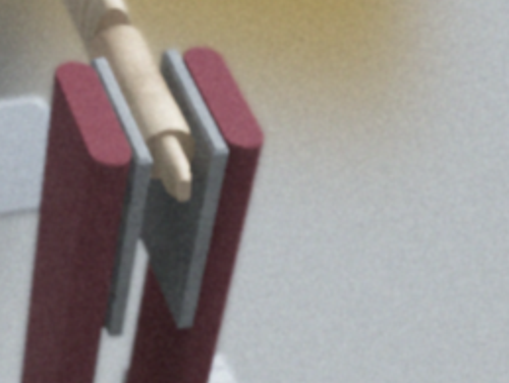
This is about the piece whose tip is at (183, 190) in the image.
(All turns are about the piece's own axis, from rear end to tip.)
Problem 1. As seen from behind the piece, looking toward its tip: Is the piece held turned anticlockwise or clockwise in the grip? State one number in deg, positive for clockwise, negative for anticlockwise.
8.8
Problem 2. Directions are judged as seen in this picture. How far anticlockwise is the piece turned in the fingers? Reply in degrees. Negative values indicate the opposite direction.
8.8
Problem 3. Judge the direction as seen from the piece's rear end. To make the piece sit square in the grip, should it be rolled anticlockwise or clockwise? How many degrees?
8.8° anticlockwise
